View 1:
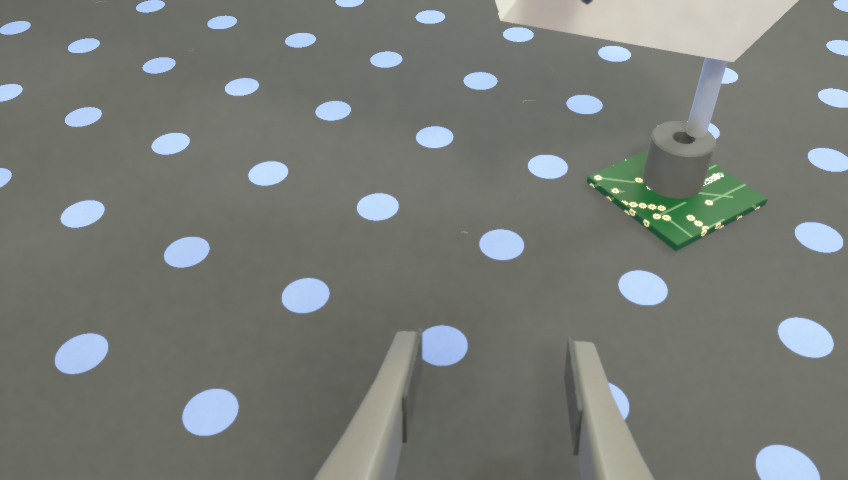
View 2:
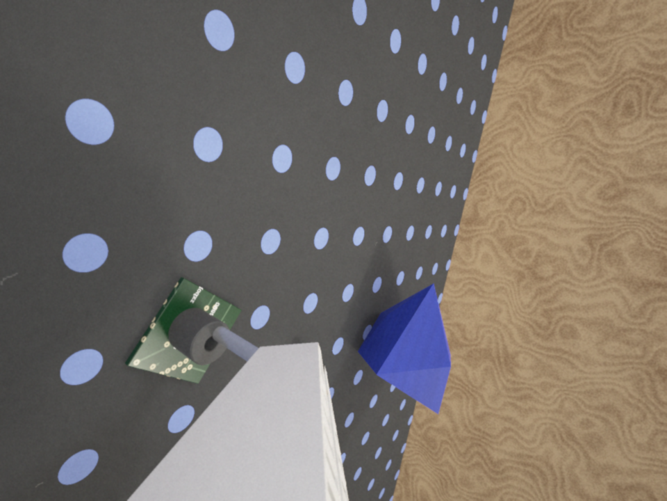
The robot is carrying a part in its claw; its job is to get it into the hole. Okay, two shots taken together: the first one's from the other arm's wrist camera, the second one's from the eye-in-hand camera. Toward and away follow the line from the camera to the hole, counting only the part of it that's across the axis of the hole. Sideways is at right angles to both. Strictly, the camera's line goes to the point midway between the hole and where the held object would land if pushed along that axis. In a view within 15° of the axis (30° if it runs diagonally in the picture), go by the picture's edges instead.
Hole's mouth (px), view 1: [684, 137]
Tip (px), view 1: [696, 132]
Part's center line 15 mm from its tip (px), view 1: [712, 73]
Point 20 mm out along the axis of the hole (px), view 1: [705, 57]
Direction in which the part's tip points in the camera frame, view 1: [0.02, 0.73, 0.68]
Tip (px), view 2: [219, 333]
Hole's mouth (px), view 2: [211, 343]
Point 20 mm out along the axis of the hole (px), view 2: [255, 372]
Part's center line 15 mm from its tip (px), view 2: [250, 353]
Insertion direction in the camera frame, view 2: [-0.79, -0.26, 0.56]
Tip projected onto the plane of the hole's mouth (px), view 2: [218, 333]
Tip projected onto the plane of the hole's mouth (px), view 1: [696, 132]

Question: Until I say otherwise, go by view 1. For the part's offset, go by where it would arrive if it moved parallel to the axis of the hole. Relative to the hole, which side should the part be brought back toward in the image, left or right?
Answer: Left

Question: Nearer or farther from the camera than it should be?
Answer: farther

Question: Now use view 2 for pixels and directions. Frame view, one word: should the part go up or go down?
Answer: down
